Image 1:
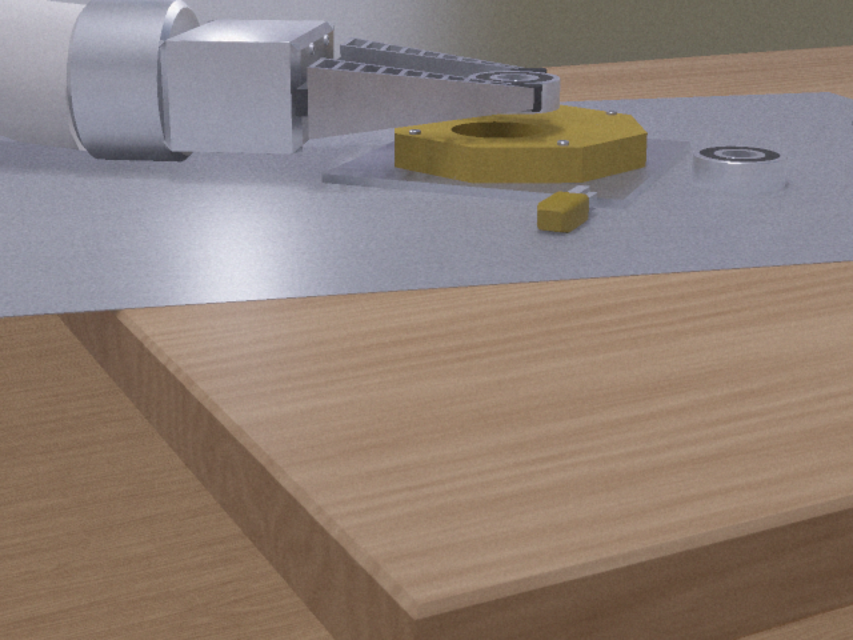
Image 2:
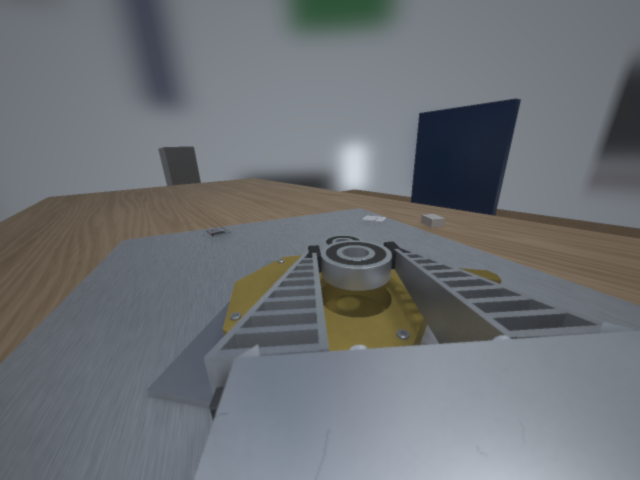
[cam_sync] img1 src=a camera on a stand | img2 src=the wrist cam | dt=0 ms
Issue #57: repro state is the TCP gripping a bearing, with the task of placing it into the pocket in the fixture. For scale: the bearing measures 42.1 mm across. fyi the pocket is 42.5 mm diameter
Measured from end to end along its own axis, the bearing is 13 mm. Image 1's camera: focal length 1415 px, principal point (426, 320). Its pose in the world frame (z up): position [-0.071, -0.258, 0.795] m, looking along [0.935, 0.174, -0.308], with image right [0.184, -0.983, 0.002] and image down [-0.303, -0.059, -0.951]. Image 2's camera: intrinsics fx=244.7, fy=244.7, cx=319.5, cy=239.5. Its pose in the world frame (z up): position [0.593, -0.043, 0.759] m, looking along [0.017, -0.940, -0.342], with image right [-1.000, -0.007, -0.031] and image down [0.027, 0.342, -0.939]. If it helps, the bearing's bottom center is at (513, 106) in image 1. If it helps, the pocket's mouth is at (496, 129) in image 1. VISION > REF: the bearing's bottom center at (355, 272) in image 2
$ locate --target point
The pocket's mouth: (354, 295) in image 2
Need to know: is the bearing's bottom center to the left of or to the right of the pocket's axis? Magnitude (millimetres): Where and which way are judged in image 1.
Right, 7.7 mm

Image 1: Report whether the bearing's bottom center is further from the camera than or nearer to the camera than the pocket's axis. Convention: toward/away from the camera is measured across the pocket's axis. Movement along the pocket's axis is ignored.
Nearer

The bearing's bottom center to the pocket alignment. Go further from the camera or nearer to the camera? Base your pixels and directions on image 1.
Further
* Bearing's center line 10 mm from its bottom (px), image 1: (514, 84)
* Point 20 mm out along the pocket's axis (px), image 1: (497, 86)
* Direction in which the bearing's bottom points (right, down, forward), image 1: [0.00, 0.95, 0.31]
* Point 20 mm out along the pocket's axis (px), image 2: (355, 264)
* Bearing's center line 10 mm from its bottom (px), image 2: (355, 257)
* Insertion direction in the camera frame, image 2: [0.03, 0.94, 0.34]
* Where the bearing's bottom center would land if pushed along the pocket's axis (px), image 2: (354, 288)
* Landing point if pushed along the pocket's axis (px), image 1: (513, 130)

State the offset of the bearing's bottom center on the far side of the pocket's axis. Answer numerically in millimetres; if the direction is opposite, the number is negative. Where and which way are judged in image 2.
7.9

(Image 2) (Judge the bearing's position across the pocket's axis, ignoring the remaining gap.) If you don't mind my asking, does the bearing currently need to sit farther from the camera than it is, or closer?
closer
